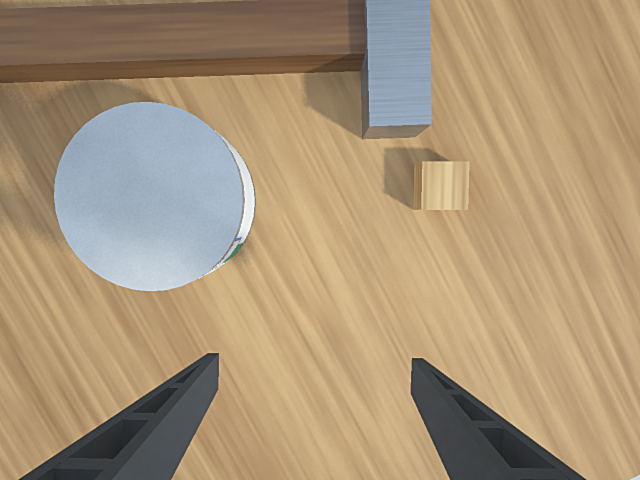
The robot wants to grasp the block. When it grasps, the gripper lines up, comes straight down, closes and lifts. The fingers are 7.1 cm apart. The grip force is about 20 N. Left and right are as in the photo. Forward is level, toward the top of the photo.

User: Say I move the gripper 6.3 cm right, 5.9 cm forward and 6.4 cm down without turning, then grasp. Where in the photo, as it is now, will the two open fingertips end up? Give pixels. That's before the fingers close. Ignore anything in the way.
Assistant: [367, 211] and [499, 215]

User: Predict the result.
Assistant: It's held firmly, and lifts cleanly.

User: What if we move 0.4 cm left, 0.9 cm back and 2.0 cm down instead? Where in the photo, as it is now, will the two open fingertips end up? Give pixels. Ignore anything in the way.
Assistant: [221, 372] and [388, 376]

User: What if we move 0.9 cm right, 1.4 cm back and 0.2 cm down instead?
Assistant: [244, 405] and [433, 409]

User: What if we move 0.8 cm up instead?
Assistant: [211, 381] and [416, 385]
